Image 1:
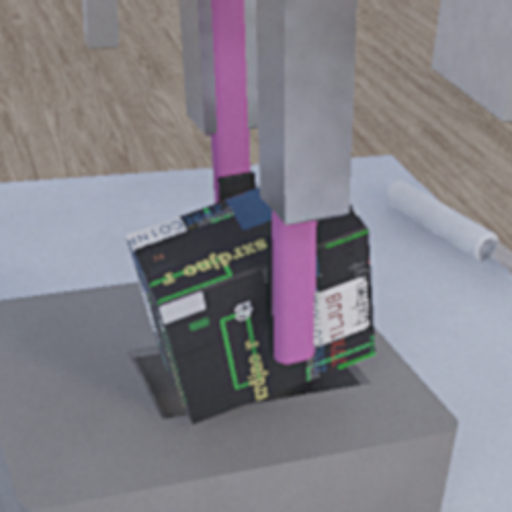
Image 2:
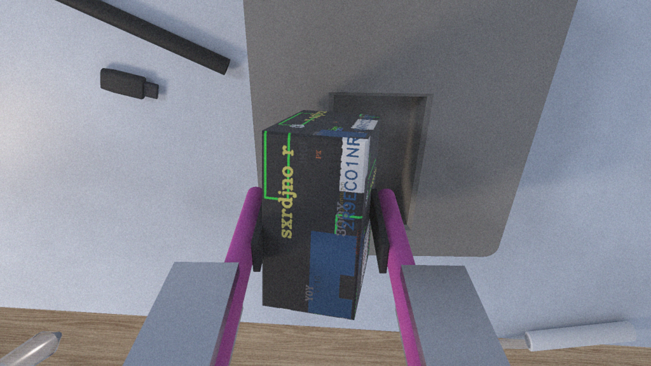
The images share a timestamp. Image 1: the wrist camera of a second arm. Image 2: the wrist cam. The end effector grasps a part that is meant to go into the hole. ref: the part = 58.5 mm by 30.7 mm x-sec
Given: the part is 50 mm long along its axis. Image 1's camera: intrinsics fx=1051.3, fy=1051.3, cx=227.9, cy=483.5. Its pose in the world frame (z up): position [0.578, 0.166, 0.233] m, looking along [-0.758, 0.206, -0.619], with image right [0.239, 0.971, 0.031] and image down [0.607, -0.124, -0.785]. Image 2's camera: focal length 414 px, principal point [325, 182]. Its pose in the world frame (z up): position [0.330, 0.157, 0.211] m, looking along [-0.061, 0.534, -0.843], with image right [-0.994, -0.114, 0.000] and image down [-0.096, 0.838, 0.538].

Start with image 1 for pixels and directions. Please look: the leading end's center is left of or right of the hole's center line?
Right
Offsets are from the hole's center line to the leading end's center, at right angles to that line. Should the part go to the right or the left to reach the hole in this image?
The left
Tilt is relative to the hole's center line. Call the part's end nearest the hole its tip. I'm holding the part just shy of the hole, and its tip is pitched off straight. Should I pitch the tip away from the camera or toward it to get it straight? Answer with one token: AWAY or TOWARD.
TOWARD
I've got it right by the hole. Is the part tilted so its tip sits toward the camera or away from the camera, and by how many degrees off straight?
Tip away from the camera, 16.6°
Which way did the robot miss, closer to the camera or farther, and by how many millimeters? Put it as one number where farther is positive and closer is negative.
-15.5 mm
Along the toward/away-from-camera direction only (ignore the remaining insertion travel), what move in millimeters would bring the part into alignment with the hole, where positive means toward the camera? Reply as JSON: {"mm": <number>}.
{"mm": -15.5}
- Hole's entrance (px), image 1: [246, 366]
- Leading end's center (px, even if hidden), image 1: [266, 356]
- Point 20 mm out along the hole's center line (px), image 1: [249, 311]
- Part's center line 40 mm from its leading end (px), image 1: [249, 258]
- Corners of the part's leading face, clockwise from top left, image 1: [164, 357], [333, 294], [372, 355], [194, 424]
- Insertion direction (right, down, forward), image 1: [-0.03, 0.79, 0.62]
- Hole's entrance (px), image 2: [374, 168]
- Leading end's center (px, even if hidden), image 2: [337, 183]
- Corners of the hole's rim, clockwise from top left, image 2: [333, 96], [428, 98], [407, 227], [329, 225]
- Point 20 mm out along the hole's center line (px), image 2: [379, 193]
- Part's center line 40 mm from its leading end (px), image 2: [316, 219]
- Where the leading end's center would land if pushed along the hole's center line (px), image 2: [336, 166]
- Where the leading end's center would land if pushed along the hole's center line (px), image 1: [264, 393]
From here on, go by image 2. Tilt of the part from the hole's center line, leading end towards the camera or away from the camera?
Away
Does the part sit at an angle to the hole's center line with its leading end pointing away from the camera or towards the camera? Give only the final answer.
Away
